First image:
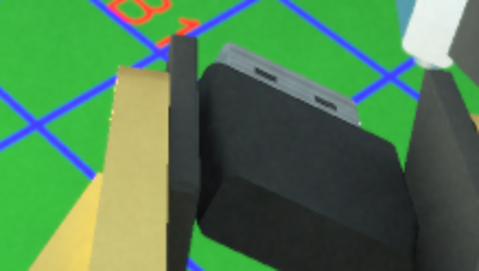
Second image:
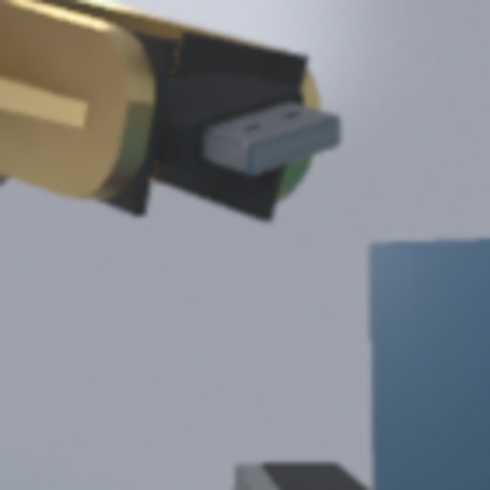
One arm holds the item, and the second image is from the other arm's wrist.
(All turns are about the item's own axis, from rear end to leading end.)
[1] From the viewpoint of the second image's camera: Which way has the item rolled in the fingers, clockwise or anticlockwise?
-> Anticlockwise
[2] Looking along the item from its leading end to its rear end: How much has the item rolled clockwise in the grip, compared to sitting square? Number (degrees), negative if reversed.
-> -19
